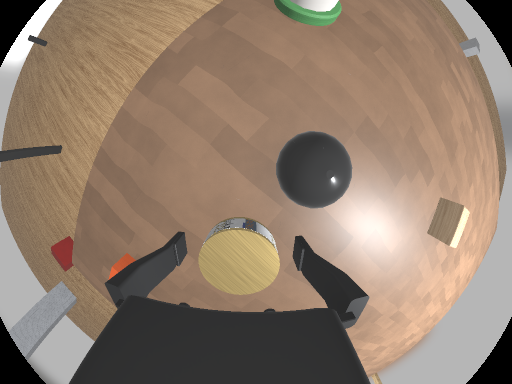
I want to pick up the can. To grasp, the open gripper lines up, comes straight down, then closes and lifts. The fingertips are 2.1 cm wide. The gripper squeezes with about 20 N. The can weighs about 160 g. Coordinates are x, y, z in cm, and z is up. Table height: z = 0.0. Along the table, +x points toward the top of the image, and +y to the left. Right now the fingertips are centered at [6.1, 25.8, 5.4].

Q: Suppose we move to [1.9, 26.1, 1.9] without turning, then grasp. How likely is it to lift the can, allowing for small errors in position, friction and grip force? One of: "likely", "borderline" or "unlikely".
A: likely
